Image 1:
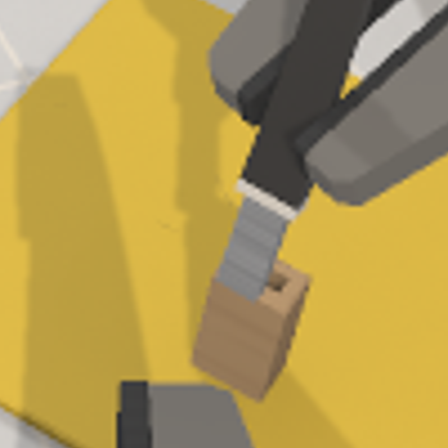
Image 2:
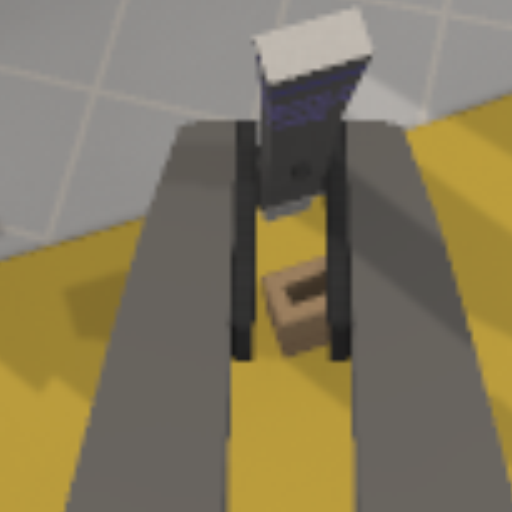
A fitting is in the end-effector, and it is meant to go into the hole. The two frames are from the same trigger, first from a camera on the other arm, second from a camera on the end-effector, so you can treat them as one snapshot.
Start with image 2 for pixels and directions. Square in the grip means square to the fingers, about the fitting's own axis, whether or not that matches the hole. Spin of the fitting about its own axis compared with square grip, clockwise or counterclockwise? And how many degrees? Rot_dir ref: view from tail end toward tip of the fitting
Can't tell exactly from this view: somewhere between 8° clockwise and 20° counterclockwise. I'd look again from closer, or from another side.
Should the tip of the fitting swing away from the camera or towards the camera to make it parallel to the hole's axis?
towards
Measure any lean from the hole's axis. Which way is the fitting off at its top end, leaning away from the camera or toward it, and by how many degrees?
Toward the camera, 10°
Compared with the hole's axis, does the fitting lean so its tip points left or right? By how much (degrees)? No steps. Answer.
left, 2°
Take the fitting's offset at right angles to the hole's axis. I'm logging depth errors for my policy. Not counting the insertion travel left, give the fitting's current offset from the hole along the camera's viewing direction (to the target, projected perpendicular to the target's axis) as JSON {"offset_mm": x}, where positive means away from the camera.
{"offset_mm": 8}
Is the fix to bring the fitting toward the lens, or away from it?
Toward the lens, 8 mm.
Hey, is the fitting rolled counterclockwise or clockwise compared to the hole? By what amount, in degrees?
Hard to tell from this view: probably between 12° clockwise and 17° counterclockwise. I'd look again from closer, or from another side.
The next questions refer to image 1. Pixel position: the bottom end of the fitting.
[239, 287]
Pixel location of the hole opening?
[263, 274]
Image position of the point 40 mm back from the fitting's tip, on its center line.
[332, 20]
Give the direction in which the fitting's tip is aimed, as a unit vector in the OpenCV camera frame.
[-0.19, 0.81, 0.56]
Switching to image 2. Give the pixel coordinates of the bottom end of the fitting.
[284, 207]
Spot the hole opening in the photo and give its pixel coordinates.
[309, 288]
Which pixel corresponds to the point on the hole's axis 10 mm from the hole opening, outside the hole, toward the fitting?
[309, 266]
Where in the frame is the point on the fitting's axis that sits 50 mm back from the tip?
[299, 125]
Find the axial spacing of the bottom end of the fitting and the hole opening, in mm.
7 mm
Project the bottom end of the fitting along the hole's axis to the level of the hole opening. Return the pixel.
[285, 224]
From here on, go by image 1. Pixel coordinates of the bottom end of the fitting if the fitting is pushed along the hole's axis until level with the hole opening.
[229, 322]
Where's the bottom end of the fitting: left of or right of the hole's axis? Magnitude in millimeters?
left, 2 mm
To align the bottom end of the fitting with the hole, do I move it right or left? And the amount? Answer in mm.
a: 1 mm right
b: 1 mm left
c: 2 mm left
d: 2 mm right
d
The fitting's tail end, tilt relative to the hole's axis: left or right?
right
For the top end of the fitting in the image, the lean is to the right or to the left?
right
